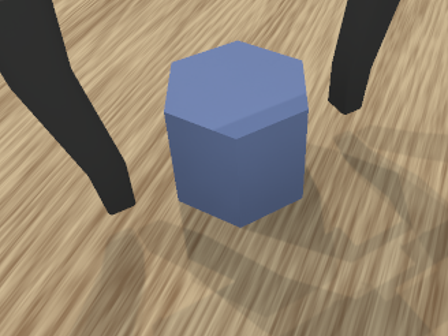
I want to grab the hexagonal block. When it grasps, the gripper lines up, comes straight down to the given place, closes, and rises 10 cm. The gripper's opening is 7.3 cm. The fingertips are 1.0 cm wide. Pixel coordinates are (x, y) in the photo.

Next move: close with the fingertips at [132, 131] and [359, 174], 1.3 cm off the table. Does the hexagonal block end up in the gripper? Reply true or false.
true
